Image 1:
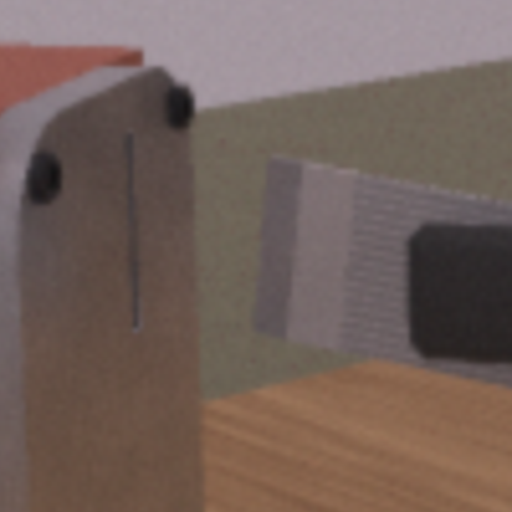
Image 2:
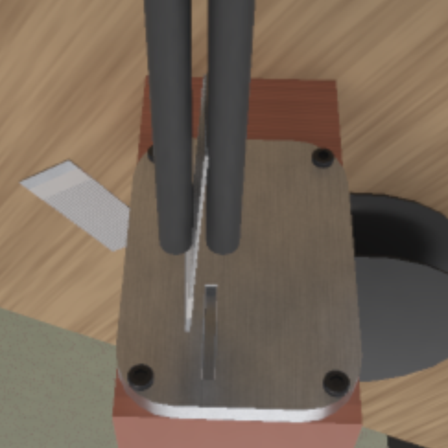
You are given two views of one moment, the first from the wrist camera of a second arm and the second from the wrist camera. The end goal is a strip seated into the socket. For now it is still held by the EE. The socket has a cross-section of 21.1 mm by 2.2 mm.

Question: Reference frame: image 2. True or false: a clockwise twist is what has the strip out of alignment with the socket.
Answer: False
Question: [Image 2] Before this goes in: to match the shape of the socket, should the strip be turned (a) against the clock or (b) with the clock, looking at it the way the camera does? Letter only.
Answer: b
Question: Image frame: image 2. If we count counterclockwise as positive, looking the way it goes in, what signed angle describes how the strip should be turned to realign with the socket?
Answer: -2°
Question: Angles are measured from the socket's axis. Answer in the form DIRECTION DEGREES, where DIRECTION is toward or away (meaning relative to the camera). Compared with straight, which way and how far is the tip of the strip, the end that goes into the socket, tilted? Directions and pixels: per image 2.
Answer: toward 8
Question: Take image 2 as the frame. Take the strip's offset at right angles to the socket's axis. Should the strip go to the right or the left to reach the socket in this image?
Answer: The right
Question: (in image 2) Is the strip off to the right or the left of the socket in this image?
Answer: The left
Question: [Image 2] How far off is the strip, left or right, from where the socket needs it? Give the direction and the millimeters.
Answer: 4 mm left
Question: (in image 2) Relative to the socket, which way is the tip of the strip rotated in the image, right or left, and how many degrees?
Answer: Left, 4 degrees
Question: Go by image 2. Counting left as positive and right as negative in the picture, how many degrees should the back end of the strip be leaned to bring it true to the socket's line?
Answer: 4°
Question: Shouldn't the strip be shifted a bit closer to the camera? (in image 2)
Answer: Yes
